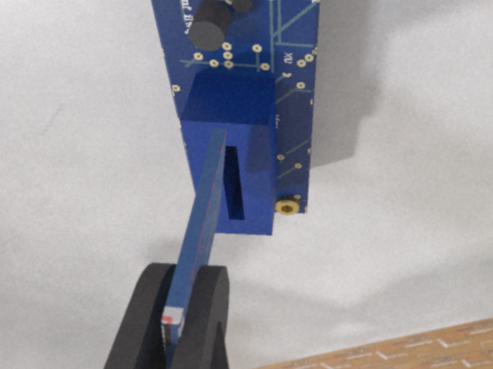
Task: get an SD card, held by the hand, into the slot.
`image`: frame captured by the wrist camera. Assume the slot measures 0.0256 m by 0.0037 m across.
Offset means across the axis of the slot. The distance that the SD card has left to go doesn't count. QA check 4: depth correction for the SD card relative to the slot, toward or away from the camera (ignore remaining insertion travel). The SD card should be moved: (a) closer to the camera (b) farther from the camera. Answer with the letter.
b
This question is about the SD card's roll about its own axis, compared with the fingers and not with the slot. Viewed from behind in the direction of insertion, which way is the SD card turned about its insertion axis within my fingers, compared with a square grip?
Clockwise
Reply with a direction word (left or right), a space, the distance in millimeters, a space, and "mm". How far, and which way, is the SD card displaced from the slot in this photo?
left 3.4 mm
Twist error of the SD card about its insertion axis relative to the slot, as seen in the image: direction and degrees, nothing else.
clockwise 8.3°
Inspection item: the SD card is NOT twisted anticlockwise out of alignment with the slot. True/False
True
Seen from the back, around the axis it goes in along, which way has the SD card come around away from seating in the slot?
Clockwise
